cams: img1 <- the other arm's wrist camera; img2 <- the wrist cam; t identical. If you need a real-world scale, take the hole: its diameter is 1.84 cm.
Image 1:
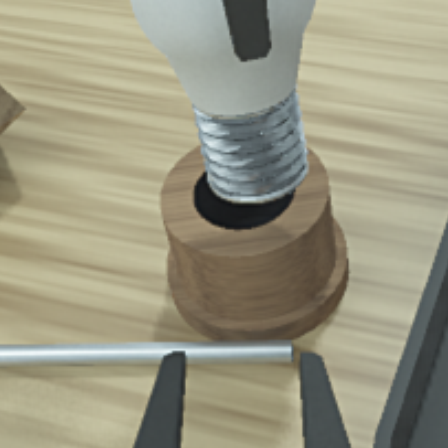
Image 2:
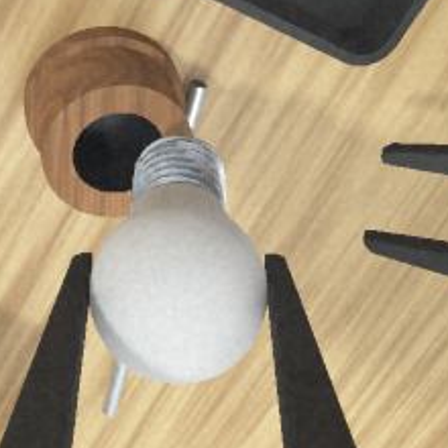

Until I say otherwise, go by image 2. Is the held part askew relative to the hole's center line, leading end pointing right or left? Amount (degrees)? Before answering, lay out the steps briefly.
Leading end at (179, 171)
30 mm back along its center line: (178, 271)
If it were straight, that would be at (215, 269)
The difference has a component of 35.9 px left
At about 6.23 px/mm, that's 35.9 / 6.23 = 5.8 mm
Its rear end leans asin(5.8 / 30) = 11° that way, so its leading end points right
Answer: Right, 11°

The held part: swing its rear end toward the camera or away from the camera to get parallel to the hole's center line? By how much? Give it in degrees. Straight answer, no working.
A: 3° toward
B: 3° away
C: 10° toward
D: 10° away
B

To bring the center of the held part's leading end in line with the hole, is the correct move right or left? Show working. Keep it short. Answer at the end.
Leading end at (179, 171), hole at (118, 153)
Gap along the axis ≈ 12.8 mm
Pushed straight in, it lands at (166, 137)
Its miss has a component of 50.2 px right
Scale that way ≈ 5.08 px/mm
Offset = 50.2 / 5.08 = 9.9 mm
Answer: Left
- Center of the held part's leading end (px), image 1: (259, 175)
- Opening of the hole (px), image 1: (243, 191)
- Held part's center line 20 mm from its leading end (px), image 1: (239, 69)
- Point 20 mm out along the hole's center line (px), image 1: (228, 108)
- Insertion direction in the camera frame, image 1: [0.13, 0.69, 0.71]
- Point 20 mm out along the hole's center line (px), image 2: (135, 210)
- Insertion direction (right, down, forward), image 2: [-0.20, -0.47, 0.86]
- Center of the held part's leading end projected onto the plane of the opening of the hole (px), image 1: (267, 227)

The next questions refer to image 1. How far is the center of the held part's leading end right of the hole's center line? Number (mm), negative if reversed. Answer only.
+3.0

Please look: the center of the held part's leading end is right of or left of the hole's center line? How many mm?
Right, 3.0 mm
